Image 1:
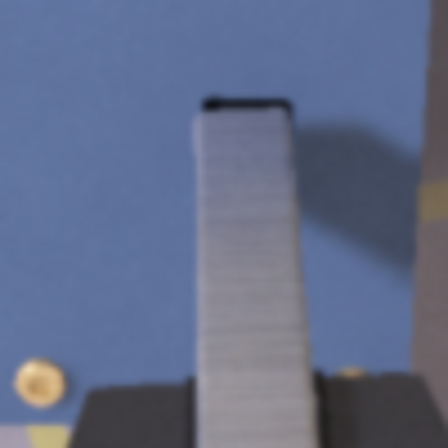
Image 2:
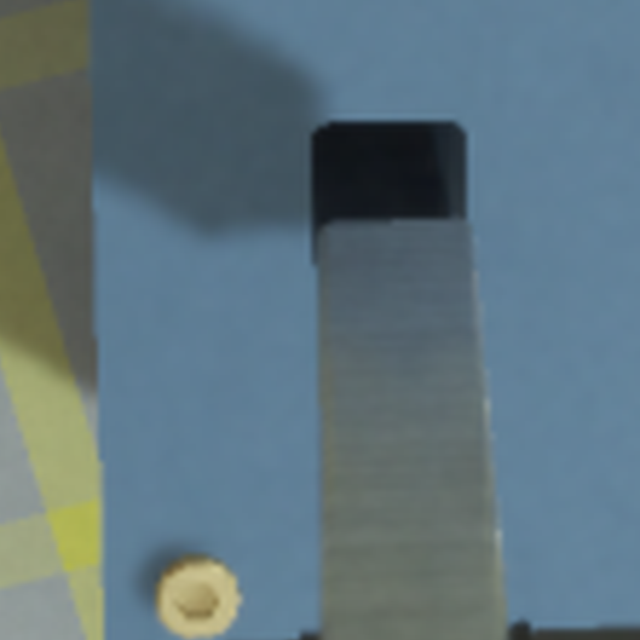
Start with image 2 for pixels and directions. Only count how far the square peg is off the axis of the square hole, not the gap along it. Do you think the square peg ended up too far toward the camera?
No

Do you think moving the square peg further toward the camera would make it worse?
No

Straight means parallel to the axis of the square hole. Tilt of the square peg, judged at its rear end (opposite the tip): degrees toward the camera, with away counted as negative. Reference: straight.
-4°

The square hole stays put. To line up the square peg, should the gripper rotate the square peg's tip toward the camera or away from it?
Rotate the tip 4° away from the camera.

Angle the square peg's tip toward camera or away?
away

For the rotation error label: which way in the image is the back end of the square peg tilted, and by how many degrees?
Left, 3°

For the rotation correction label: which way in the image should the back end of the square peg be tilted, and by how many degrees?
Right, 3°

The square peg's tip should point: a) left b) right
a
